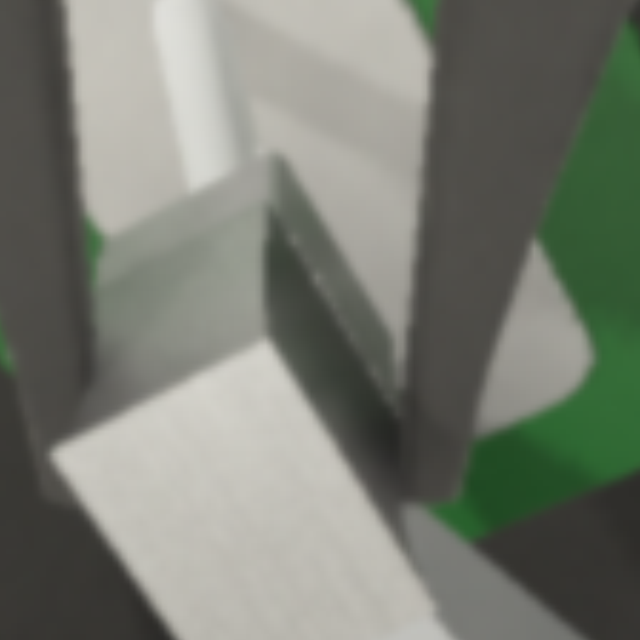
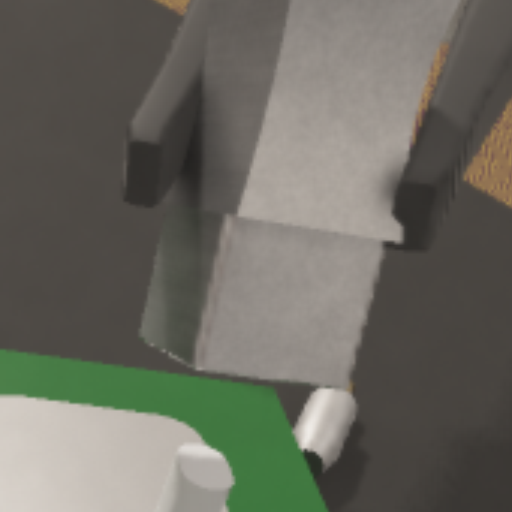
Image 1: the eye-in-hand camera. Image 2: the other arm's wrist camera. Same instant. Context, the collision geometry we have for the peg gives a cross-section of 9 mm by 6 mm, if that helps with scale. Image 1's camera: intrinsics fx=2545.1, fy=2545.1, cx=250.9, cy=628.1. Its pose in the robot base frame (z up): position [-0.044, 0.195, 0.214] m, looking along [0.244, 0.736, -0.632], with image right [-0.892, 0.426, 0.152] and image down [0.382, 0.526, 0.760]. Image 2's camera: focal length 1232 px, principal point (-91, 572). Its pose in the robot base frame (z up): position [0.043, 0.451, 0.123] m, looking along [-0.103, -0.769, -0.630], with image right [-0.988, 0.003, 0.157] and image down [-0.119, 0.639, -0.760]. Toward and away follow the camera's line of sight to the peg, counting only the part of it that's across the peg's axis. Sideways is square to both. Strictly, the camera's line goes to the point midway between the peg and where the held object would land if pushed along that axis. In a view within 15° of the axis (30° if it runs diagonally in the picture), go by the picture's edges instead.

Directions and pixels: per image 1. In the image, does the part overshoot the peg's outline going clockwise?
No.

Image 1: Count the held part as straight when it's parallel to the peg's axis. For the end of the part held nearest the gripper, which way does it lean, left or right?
left

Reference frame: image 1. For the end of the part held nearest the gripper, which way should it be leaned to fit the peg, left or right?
right

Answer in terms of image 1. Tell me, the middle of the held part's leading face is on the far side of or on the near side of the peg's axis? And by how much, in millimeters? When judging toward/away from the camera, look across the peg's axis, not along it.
Near side, 1.8 mm

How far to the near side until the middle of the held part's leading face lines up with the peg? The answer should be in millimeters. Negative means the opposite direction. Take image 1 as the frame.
-1.8

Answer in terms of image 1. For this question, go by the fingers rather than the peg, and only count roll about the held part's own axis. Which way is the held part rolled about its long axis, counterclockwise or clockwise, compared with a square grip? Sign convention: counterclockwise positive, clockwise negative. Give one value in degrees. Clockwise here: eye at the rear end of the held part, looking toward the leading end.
+30

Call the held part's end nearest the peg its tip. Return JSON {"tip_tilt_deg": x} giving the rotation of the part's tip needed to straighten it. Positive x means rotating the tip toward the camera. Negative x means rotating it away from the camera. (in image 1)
{"tip_tilt_deg": 20}

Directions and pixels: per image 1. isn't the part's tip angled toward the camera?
no

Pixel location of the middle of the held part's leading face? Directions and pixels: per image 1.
(248, 295)

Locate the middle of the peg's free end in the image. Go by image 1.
(235, 209)

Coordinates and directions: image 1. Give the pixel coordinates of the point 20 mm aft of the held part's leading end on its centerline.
(247, 404)

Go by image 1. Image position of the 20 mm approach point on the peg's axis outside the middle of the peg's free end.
(271, 372)

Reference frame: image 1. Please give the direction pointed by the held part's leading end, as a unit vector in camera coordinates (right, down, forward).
[0.00, -0.52, 0.85]

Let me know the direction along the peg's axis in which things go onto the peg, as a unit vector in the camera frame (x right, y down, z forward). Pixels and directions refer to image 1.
[-0.15, -0.76, 0.63]

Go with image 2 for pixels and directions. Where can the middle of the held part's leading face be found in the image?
(237, 363)

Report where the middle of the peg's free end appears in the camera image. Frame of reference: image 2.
(205, 466)

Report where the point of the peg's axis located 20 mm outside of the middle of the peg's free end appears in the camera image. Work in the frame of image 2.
(264, 309)

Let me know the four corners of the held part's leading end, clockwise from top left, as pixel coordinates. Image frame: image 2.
(135, 337), (275, 357), (351, 392), (192, 369)

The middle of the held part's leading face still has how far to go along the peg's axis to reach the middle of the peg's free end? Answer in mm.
12.5 mm

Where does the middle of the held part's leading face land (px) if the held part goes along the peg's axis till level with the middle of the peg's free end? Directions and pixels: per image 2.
(202, 457)

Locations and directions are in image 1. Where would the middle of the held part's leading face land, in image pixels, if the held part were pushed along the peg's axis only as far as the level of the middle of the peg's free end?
(225, 195)
